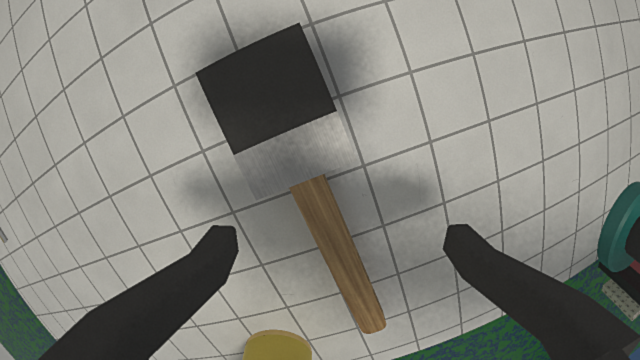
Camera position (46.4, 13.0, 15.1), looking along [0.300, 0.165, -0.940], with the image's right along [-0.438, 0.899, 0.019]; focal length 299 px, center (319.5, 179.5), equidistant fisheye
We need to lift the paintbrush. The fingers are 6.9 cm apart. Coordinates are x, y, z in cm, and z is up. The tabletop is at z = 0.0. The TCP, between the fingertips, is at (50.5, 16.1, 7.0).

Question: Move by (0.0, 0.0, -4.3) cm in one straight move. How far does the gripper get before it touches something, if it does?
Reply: All the way
